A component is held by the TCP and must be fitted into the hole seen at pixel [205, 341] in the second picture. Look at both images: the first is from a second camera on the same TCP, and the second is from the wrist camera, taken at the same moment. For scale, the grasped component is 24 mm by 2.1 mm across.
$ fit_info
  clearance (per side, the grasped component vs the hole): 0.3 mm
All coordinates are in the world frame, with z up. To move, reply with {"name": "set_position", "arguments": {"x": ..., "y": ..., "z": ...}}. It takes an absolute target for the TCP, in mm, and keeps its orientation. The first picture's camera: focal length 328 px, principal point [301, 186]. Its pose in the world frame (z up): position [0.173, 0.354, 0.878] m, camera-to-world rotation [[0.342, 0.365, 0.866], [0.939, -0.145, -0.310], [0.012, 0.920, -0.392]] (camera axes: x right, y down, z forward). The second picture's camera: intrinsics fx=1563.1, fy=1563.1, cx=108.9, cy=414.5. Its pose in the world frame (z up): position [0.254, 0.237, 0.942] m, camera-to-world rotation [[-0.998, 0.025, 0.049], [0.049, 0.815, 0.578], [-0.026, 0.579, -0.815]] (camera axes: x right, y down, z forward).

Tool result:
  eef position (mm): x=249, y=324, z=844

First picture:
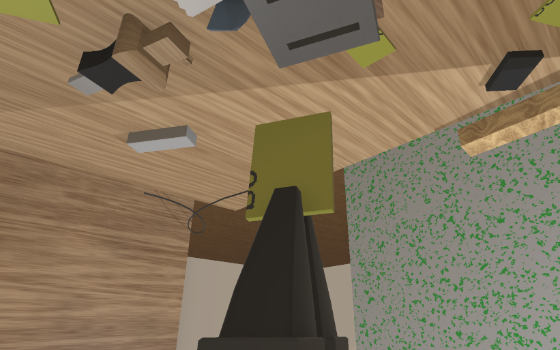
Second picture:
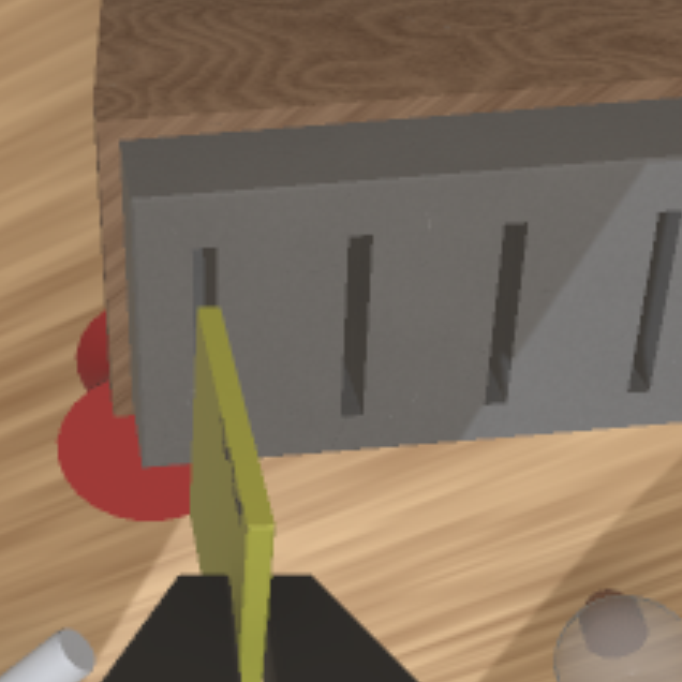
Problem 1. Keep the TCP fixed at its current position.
{"name": "set_position", "arguments": {"x": 249, "y": 324, "z": 844}}

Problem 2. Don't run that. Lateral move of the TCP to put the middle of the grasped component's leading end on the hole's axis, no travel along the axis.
{"name": "set_position", "arguments": {"x": 245, "y": 335, "z": 844}}
